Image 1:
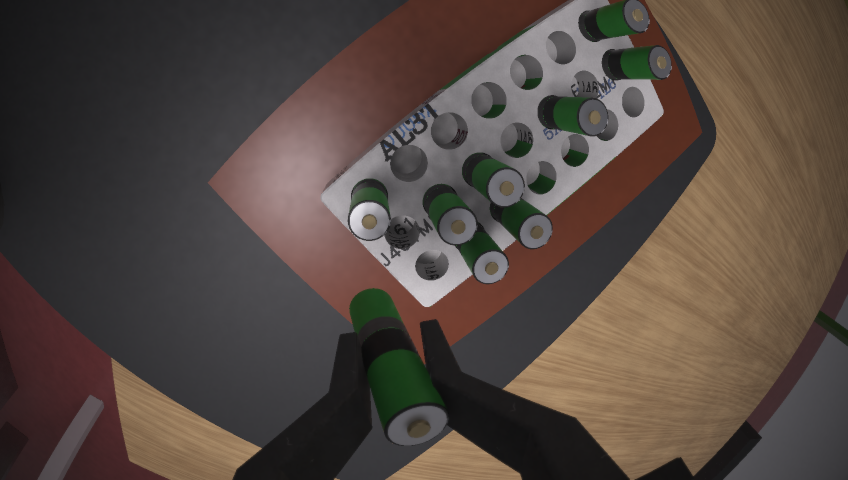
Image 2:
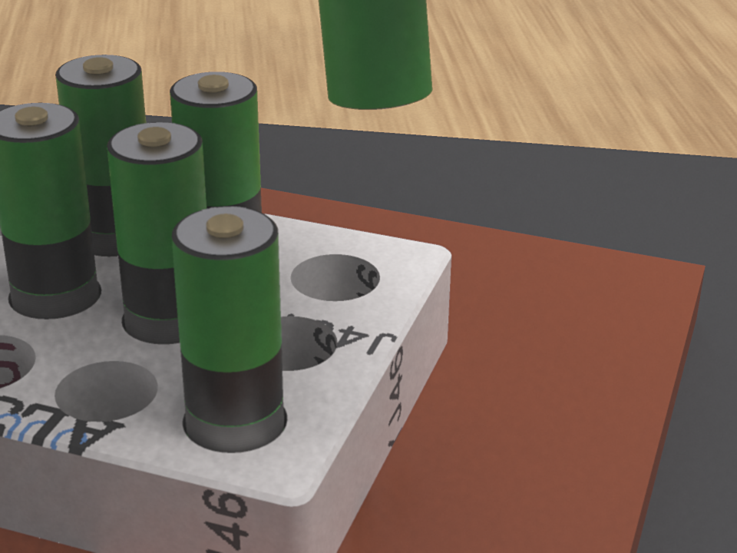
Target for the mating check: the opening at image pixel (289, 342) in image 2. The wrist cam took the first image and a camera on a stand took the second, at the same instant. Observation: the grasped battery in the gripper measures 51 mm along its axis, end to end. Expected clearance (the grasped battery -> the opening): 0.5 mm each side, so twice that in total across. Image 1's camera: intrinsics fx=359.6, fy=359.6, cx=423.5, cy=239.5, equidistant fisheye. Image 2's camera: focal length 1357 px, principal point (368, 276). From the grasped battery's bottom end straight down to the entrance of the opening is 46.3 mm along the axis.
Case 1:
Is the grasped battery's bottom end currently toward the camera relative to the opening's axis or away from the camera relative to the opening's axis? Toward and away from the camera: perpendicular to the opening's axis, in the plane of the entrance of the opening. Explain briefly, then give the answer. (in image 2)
Image 2: tip at (380, 95), opening at (289, 342)
Image 1: tip at (371, 307), opening at (402, 232)
Let g be the gap along the axis, d the offset away from image 2's camera, and s the offset to the right in image 2
s ≈ 13.6 mm
In image 2 it looks 33.2 mm out along the axis: 0.82 g + 0.57 d - 0.02 s = 33.2
In image 1 it looks -15.3 mm across the axis (right is positive): 0.74 d - 0.68 s = -15.3
Solving: g = 46.5 mm, d = -8.2 mm
Final answer: Toward
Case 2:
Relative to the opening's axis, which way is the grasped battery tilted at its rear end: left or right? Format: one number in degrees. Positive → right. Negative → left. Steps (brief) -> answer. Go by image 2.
Tip at (380, 95)
10 mm back along its center line: (374, 23)
If it were straight, that would be at (381, 26)
The difference has a component of 6.8 px left
At about 7.52 px/mm, that's 6.8 / 7.52 = 0.9 mm
Its rear end leans asin(0.9 / 10) = 5° that way, so its tip points right
Final answer: -5
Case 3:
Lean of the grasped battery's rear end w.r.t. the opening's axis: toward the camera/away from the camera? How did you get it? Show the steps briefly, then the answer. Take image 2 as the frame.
Tip at (380, 95)
10 mm back along its center line: (374, 23)
If it were straight, that would be at (381, 26)
The difference has a component of 4.1 px away from the camera
At about 2.78 px/mm, that's 4.1 / 2.78 = 1.5 mm
Its rear end leans asin(1.5 / 10) = 9° that way, so its tip points toward the camera
Final answer: Away
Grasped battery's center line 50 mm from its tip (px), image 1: (417, 426)
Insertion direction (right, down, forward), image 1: [-0.14, -0.37, 0.92]
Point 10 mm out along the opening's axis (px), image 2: (287, 289)
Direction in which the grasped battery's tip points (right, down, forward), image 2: [0.09, 0.91, 0.40]
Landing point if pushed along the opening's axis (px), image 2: (376, 372)
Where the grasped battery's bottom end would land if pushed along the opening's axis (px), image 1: (370, 250)
